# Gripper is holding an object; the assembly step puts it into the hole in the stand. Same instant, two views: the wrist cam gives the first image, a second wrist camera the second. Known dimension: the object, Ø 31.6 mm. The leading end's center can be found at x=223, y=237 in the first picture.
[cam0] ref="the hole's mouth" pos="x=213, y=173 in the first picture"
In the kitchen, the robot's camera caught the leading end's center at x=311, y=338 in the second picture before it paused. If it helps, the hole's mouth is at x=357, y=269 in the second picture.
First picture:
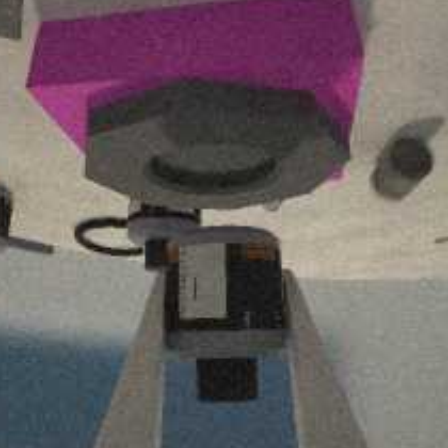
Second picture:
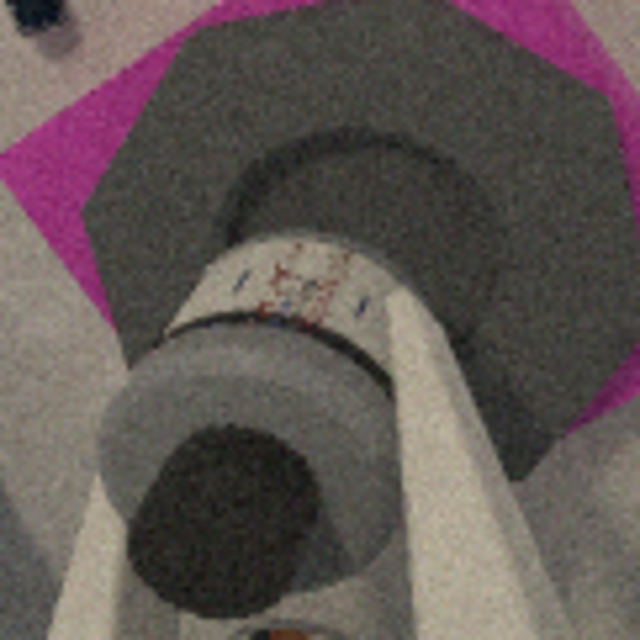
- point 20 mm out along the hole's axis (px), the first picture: x=214, y=237
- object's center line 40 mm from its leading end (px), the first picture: x=227, y=376
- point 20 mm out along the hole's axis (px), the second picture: x=331, y=333
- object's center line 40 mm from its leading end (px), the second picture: x=227, y=518
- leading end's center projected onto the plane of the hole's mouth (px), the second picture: x=339, y=274
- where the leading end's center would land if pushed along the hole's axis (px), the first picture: x=222, y=173
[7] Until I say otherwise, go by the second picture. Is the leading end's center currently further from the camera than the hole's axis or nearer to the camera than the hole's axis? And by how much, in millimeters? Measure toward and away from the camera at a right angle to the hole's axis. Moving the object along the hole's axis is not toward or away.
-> further, 2 mm
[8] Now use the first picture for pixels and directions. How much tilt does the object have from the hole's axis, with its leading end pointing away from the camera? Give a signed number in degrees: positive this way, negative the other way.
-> 0
